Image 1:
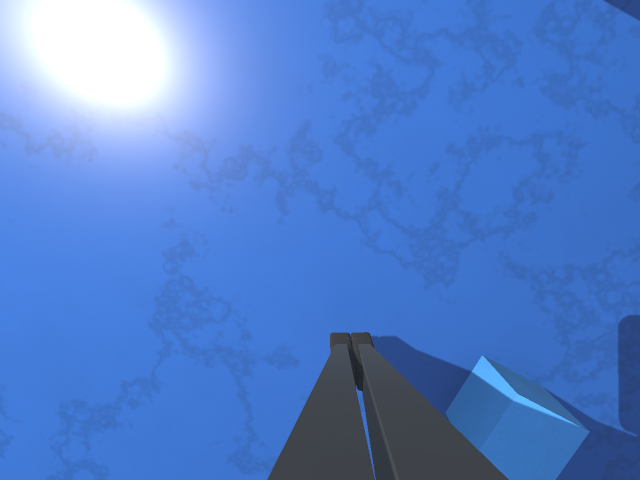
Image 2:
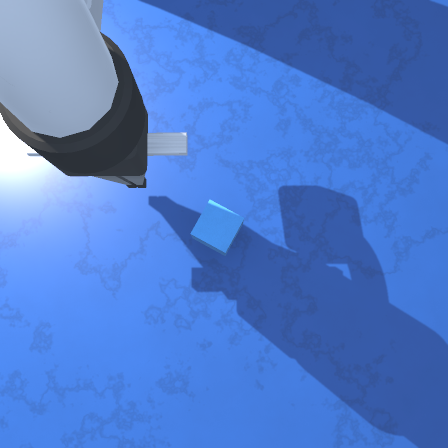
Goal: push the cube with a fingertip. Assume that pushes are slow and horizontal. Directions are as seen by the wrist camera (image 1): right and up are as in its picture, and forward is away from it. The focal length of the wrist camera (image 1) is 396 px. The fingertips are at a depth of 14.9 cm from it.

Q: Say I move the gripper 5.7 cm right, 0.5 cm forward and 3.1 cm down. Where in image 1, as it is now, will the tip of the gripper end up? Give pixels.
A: [496, 418]

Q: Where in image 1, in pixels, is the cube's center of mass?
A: [510, 421]

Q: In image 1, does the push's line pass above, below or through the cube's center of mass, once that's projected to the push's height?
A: Through it

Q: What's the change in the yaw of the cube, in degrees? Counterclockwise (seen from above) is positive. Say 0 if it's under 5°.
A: 0

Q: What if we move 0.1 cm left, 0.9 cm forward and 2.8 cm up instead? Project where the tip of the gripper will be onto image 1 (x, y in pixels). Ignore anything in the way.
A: [346, 264]
